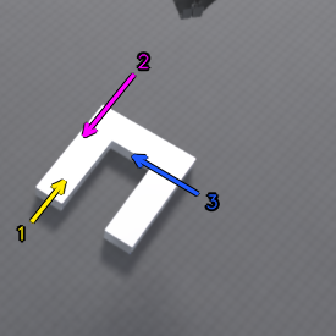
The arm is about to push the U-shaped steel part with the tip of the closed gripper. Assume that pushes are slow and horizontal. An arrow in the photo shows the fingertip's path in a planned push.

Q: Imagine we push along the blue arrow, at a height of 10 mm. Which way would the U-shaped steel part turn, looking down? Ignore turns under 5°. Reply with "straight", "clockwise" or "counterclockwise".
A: counterclockwise
